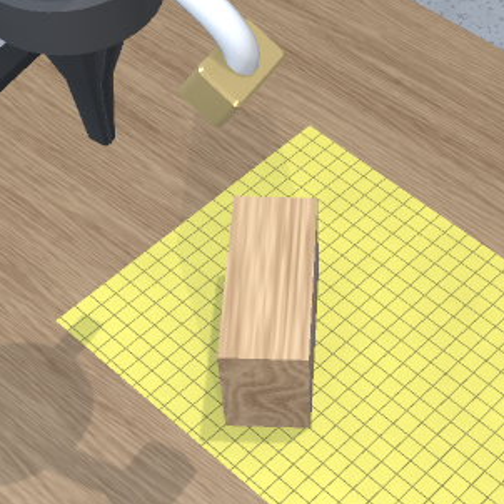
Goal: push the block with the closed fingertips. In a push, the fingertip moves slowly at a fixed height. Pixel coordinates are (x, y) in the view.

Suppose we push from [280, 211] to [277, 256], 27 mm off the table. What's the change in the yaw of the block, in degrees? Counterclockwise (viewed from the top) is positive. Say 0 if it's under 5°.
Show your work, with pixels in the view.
In the view, it goes mostly down.
The center of mass is at [271, 311]. Projected to the push's height, it's at [272, 317].
The push's line passes through the center of mass.
Pushing down, through the center of mass, slides it with almost no turn.
Answer: 0
